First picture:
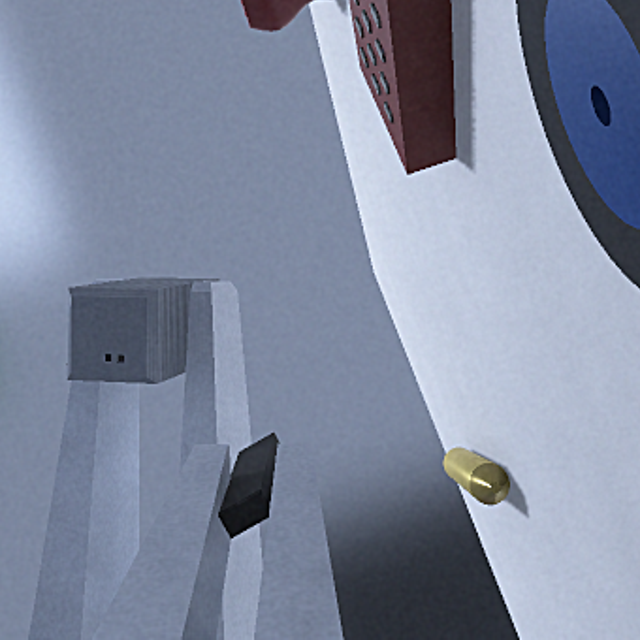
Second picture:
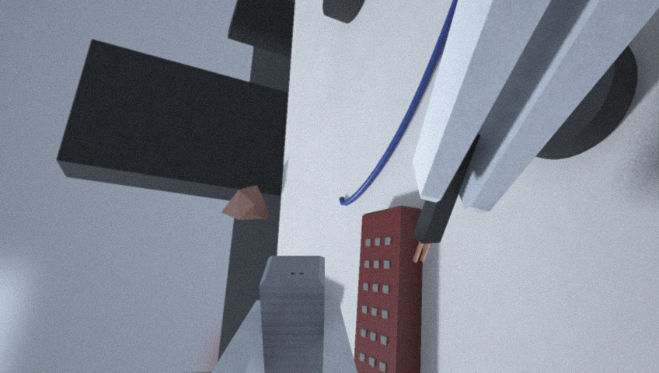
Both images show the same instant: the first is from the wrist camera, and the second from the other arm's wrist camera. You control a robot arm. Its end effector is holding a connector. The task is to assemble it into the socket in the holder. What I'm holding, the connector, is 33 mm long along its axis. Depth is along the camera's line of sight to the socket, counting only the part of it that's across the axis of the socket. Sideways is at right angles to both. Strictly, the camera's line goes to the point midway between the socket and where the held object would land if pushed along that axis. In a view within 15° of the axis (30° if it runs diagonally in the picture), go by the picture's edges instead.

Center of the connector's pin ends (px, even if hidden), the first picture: [265, 441]
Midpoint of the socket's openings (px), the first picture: [114, 358]
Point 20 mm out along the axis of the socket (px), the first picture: [53, 377]
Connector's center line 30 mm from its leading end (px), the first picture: [248, 505]
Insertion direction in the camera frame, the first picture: [0.23, 0.03, 0.97]
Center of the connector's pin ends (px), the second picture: [418, 261]
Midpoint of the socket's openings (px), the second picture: [297, 273]
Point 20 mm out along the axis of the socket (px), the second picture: [295, 206]
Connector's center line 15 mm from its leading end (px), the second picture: [438, 206]
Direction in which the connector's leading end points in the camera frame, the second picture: [-0.24, 0.92, 0.31]
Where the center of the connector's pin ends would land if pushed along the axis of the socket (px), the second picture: [415, 294]
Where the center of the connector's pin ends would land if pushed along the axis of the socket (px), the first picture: [282, 427]

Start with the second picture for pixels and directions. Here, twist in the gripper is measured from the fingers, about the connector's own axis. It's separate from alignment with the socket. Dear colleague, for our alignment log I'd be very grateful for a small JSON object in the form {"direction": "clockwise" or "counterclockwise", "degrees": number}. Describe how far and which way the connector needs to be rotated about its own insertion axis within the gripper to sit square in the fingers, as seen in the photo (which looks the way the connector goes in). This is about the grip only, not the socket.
{"direction": "clockwise", "degrees": 29}

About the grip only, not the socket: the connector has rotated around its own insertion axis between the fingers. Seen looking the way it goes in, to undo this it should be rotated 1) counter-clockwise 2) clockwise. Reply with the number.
2

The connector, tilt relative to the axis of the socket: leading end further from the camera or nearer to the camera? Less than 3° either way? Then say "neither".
neither

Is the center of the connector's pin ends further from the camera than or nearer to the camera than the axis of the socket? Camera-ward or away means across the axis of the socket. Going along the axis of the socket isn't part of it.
Nearer

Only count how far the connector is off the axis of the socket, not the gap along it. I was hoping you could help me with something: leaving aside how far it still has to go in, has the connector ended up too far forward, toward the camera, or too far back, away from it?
forward

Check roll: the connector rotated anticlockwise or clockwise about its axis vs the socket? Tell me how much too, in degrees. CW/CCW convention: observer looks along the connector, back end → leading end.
Anticlockwise, 29°

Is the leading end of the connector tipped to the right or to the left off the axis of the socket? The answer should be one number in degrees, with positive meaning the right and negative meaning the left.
-14
